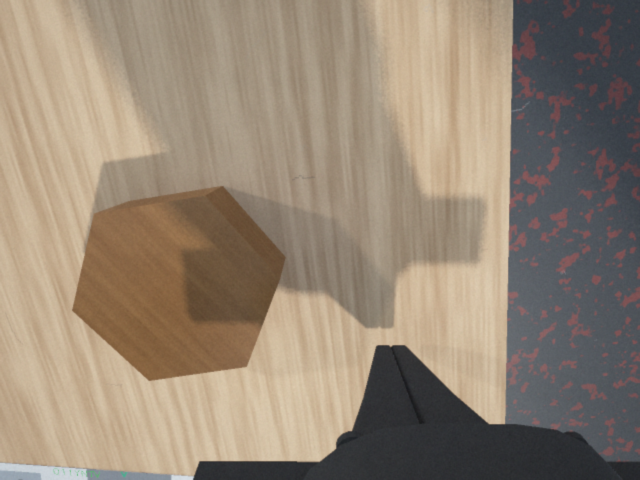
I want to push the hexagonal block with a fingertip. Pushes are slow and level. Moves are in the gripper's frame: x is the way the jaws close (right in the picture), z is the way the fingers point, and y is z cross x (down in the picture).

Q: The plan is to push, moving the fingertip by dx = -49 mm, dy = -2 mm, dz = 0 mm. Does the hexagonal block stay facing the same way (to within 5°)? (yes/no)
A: no

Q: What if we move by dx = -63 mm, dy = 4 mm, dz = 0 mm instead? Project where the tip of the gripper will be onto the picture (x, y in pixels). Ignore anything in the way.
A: (184, 360)
